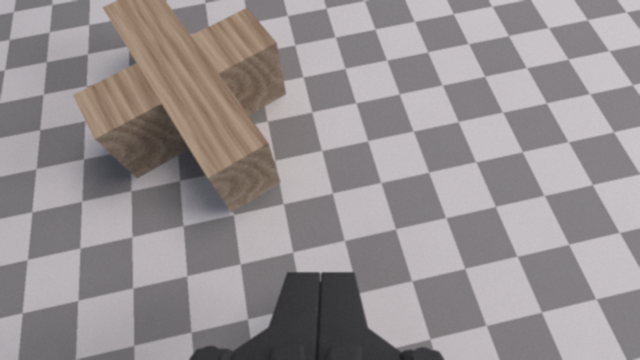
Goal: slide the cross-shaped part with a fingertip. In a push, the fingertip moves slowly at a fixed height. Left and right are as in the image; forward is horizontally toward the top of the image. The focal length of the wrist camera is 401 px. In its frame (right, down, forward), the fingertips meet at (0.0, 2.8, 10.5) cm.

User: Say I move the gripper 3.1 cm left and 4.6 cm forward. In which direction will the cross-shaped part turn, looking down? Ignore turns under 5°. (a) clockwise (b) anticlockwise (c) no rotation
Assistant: c

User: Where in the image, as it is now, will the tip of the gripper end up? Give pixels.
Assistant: (223, 138)

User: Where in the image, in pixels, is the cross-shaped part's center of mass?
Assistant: (191, 94)
